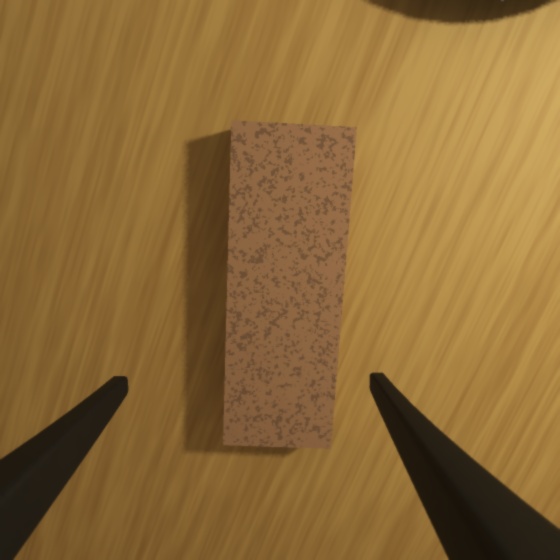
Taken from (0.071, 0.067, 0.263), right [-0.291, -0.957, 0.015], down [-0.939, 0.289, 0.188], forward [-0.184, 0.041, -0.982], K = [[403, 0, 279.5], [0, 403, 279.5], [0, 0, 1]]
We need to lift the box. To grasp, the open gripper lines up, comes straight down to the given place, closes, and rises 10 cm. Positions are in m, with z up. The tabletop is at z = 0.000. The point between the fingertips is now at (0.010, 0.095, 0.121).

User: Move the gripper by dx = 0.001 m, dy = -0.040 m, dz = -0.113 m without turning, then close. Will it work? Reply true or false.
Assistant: false

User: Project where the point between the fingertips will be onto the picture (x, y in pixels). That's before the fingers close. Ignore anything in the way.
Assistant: (317, 287)

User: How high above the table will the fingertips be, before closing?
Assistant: 0.007 m

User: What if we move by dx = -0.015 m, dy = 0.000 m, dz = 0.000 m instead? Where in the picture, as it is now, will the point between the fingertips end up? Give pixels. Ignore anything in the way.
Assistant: (261, 416)

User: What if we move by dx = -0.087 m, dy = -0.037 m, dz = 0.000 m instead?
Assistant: (398, 546)

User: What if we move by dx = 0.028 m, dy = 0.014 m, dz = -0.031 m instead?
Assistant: (204, 303)

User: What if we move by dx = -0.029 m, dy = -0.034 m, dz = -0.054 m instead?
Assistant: (334, 368)
